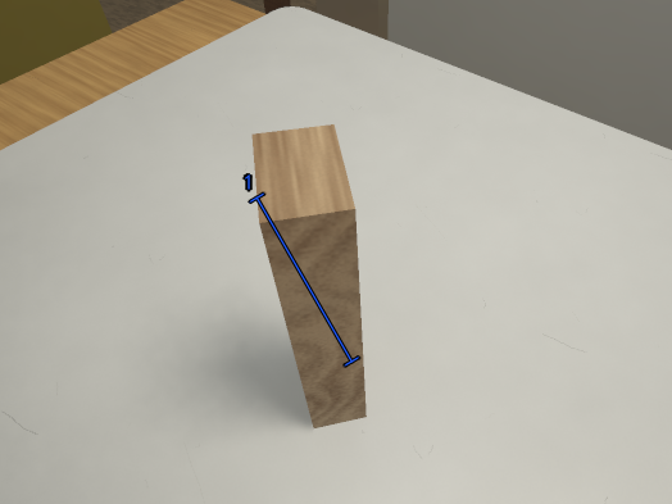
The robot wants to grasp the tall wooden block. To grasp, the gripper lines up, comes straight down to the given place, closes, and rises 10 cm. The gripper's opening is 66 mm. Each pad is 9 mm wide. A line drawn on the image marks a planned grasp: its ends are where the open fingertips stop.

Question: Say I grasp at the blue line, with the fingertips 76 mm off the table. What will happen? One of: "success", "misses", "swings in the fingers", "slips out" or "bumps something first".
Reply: success
